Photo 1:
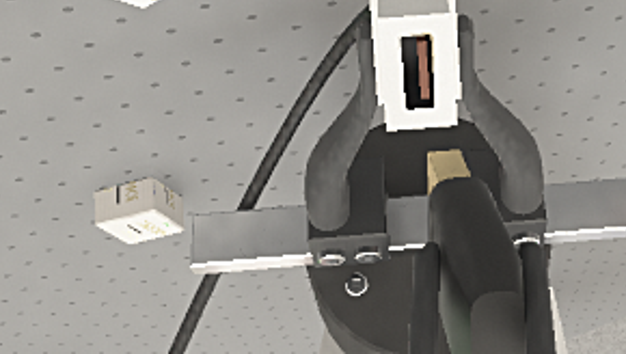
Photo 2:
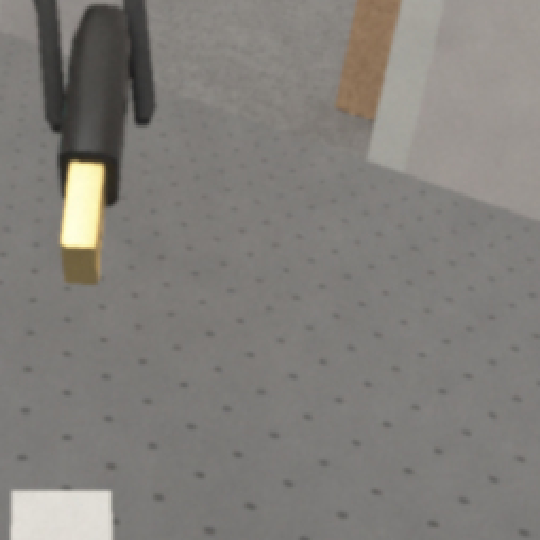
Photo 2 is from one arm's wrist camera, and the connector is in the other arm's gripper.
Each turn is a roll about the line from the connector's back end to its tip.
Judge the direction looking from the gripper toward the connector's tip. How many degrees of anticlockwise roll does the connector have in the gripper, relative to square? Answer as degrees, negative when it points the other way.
-1
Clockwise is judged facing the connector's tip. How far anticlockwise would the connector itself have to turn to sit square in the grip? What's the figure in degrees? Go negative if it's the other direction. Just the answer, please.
-1
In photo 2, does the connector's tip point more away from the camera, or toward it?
toward
